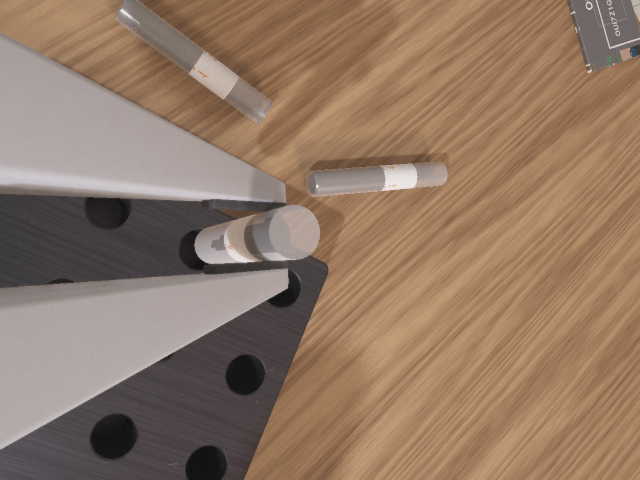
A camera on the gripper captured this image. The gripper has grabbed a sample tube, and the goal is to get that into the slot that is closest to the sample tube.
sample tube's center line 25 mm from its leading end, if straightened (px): (231, 243)
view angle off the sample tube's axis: 15°
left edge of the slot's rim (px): (180, 249)
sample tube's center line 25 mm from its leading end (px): (232, 242)
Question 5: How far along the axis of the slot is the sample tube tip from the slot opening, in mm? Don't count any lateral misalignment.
Can't tell exactly when looking along the axis: roughly 24 to 50 mm. A side view would help.
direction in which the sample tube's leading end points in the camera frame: [-0.41, 0.05, 0.91]
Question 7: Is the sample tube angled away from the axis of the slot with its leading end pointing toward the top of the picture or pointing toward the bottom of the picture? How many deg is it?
1° down
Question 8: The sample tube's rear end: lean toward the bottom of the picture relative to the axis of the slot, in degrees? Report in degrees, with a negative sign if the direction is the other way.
-1
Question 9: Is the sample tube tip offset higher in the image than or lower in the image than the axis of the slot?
higher
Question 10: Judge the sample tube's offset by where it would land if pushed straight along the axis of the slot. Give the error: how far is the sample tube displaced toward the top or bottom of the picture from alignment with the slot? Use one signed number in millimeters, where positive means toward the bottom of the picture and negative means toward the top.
-0.9 mm
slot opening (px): (200, 249)
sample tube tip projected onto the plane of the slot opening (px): (193, 247)
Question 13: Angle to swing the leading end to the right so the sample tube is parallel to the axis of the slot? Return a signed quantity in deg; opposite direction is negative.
+1
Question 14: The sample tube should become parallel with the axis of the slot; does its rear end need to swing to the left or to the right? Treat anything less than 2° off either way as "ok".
ok
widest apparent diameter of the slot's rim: 41 px
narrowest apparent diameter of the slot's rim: 40 px
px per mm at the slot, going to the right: 2.4
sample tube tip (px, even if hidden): (212, 245)
